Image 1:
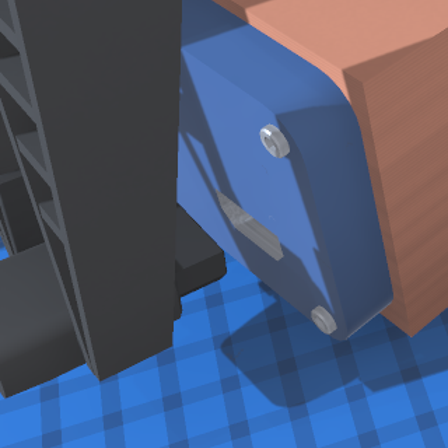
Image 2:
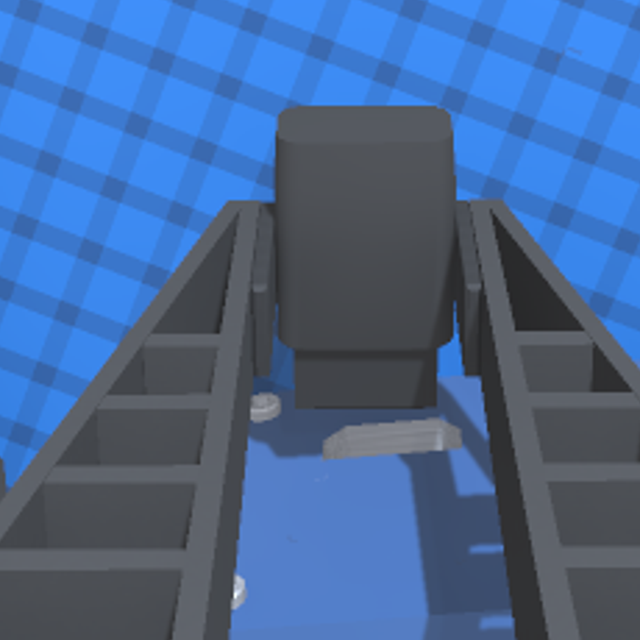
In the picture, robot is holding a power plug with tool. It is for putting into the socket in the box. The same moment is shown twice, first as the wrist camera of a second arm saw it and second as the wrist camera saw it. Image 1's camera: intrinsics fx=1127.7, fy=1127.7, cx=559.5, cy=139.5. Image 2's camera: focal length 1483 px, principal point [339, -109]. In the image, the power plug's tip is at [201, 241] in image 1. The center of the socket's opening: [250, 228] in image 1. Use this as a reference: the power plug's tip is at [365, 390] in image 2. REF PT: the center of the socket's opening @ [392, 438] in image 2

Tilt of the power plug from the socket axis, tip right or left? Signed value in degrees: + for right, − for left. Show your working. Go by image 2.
Tip at [365, 390]
30 mm back along its center line: [364, 157]
If it were straight, that would be at [336, 144]
The difference has a component of 26.5 px right
At about 8.83 px/mm, that's 26.5 / 8.83 = 3.0 mm
Its back end leans asin(3.0 / 30) = 6° that way, so its tip points left
So: -6

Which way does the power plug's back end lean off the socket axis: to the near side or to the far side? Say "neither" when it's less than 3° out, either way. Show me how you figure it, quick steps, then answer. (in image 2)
If it were straight, the power plug would be seen about 64° from end-on
It's seen about 55° from end-on
Its back end leans 64 - 55 = 9° to the near side, so its tip points to the far side
So: near side

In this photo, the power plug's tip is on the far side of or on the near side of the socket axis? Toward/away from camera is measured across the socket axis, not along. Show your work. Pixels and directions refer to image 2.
Image 2: tip at [365, 390], socket at [392, 438]
Image 1: tip at [201, 241], socket at [250, 228]
Let g be the gap along the axis, d the offset away from image 2's camera, and s the offset to the right in image 2
s ≈ -2.5 mm
In image 2 it looks 5.5 mm out along the axis: 0.89 g + 0.46 d = 5.5
In image 1 it looks -2.7 mm across the axis (down is positive): 0.73 d - 0.68 s = -2.7
Solving: g = 9.3 mm, d = -6.0 mm
So: near side

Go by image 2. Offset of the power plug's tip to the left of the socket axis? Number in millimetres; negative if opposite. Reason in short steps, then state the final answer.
Tip at [365, 390], socket at [392, 438]
Gap along the axis ≈ 9.4 mm
Pushed straight in, it lands at [374, 465]
Its miss has a component of 20.6 px left
Scale that way ≈ 8.32 px/mm
Offset = 20.6 / 8.32 = 2.5 mm
So: 2.5

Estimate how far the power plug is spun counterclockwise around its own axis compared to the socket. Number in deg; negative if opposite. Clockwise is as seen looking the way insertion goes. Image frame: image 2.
2
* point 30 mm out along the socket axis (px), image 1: [89, 340]
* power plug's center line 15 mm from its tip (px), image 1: [108, 282]
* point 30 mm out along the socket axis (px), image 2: [364, 202]
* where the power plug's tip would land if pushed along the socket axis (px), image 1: [250, 208]
